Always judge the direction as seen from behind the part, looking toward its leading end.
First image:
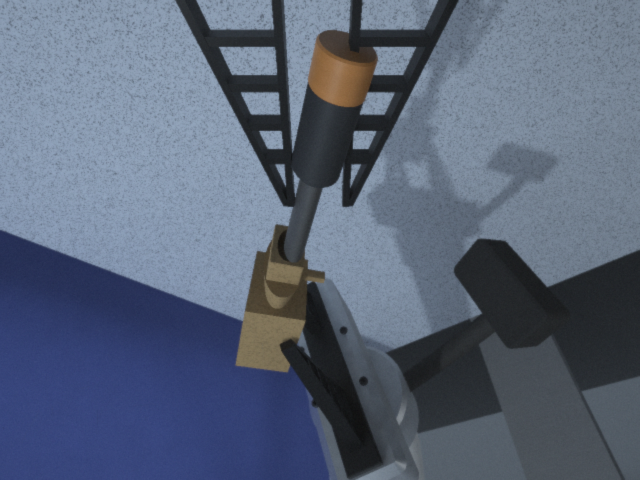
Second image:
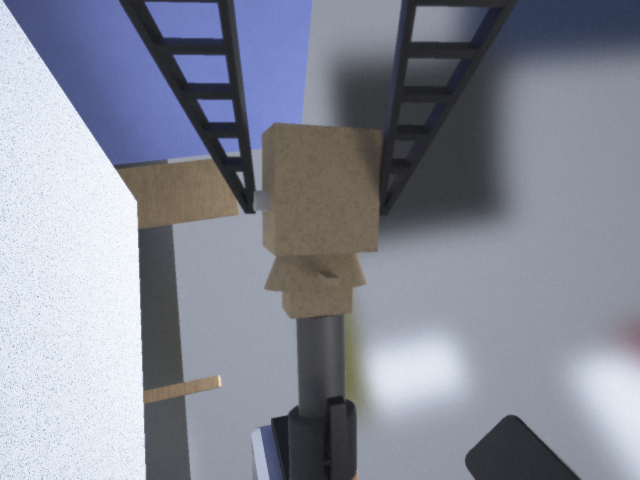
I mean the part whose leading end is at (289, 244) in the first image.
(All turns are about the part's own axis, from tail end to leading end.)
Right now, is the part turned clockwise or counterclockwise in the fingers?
counterclockwise
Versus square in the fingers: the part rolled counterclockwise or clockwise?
counterclockwise
